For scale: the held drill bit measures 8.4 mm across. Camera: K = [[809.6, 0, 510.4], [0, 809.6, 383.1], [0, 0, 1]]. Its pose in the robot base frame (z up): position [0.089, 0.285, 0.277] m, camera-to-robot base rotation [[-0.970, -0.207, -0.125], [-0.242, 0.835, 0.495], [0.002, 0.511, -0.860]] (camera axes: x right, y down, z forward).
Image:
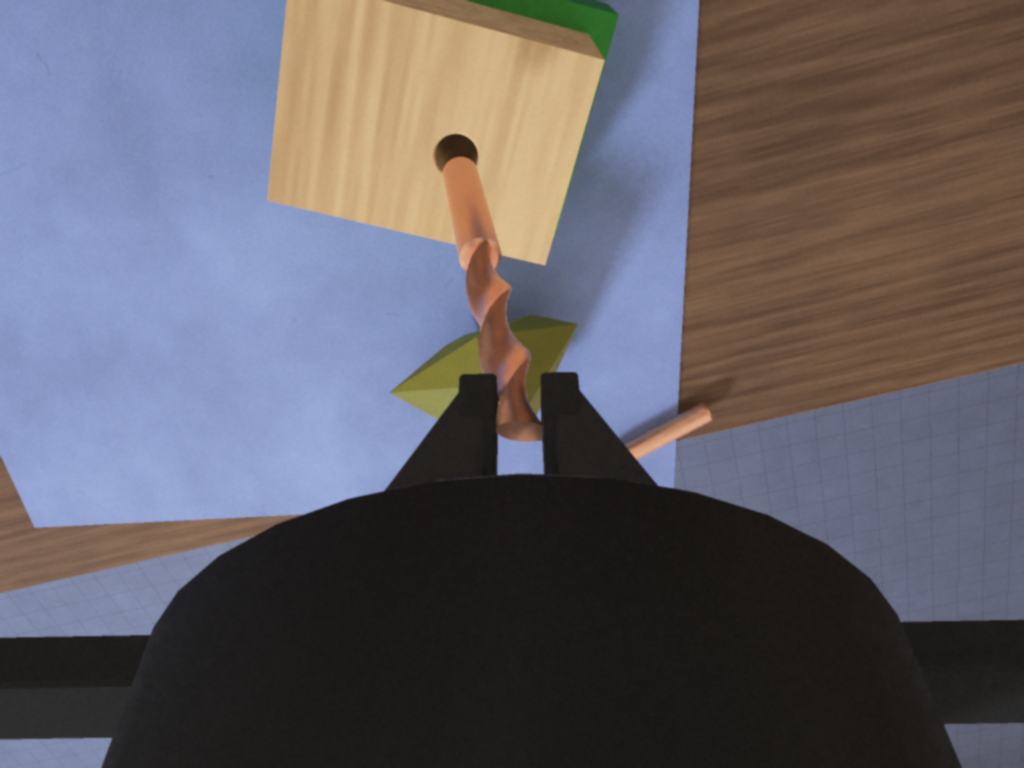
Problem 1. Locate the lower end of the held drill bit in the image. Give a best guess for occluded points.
(459, 172)
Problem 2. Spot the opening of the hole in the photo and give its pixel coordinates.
(456, 156)
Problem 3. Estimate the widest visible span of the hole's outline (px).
44 px
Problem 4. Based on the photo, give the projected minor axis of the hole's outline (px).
43 px
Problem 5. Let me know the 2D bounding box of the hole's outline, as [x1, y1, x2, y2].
[434, 134, 478, 177]
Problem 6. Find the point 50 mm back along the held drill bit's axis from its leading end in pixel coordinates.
(485, 278)
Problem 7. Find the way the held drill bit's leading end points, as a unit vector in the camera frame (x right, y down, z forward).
[-0.15, -0.60, 0.79]
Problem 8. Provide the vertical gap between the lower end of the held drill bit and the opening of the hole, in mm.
16 mm
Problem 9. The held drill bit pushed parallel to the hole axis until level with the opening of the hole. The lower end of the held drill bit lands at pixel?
(463, 154)
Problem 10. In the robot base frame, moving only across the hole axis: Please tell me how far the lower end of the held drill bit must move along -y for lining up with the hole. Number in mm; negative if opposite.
-1
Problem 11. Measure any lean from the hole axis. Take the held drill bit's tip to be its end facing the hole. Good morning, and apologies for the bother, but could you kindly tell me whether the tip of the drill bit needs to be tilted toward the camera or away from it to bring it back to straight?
Away
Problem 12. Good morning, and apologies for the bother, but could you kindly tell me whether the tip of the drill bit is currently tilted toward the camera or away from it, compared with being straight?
Toward
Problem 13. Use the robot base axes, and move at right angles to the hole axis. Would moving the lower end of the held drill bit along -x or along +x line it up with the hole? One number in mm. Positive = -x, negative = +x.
-2
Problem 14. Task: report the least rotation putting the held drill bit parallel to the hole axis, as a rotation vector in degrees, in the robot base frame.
[4, 10, 0]
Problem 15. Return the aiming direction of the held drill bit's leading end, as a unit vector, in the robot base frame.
[0.17, -0.08, -0.98]
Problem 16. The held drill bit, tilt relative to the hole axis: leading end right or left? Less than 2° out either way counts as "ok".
Left
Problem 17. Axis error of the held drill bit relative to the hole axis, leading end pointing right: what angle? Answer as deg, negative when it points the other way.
-10
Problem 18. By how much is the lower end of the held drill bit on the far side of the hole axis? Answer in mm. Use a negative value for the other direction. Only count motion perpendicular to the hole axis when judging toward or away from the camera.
-1
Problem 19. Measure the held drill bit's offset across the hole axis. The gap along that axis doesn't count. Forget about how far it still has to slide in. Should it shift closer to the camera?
No
